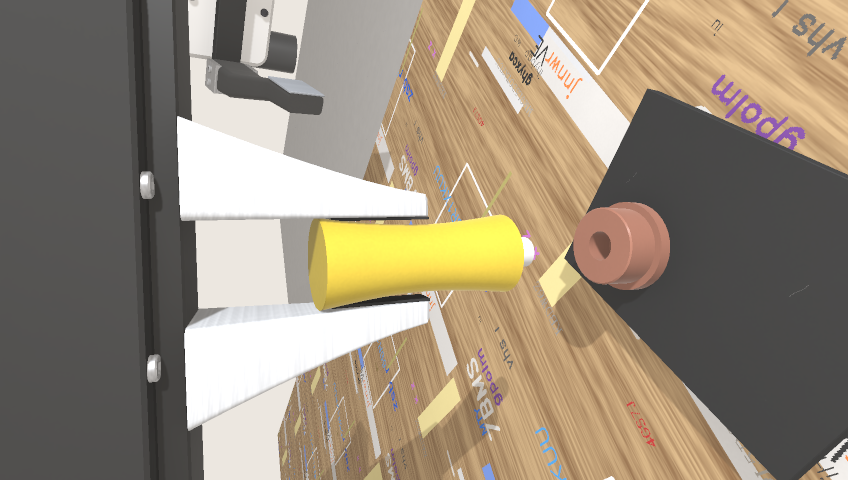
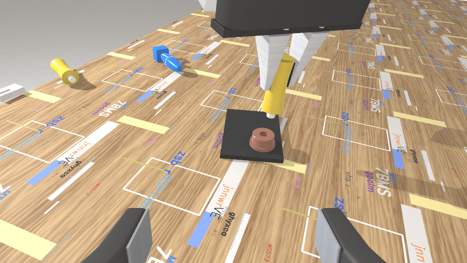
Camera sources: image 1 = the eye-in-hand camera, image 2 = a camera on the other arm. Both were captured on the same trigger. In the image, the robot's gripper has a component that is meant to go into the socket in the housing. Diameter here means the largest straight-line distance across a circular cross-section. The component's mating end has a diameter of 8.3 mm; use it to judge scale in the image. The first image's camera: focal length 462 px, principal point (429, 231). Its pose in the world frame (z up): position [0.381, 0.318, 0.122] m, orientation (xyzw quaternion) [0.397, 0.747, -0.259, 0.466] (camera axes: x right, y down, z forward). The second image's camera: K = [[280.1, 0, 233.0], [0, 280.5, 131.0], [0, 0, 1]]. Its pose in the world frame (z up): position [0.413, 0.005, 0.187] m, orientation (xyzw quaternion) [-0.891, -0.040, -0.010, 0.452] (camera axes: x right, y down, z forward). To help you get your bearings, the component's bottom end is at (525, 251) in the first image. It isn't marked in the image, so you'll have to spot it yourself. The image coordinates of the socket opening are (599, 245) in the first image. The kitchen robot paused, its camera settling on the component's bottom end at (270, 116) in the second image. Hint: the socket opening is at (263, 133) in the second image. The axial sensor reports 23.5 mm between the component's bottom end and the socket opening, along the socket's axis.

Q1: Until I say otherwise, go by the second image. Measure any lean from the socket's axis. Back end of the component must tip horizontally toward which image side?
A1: Left

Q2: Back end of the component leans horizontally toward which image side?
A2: Right

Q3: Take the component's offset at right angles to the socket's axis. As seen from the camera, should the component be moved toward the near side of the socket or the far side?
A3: far

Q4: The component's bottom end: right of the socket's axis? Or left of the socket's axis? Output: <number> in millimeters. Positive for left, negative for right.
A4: -4.2

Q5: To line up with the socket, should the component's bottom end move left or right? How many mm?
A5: 4.2 mm left

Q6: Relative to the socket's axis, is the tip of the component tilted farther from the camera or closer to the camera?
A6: Closer

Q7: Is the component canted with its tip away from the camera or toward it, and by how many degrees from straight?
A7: Tip toward the camera, 2°
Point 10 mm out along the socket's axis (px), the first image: (573, 245)
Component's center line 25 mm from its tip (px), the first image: (446, 256)
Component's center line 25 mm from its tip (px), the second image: (275, 92)
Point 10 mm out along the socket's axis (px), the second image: (264, 125)
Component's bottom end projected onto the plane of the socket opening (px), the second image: (267, 135)
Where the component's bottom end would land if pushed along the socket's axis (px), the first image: (588, 251)

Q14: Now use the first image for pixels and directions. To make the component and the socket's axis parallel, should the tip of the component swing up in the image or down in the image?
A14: Down

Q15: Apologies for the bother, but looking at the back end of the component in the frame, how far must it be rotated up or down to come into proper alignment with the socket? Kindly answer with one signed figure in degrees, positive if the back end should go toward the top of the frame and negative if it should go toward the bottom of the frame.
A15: +3°
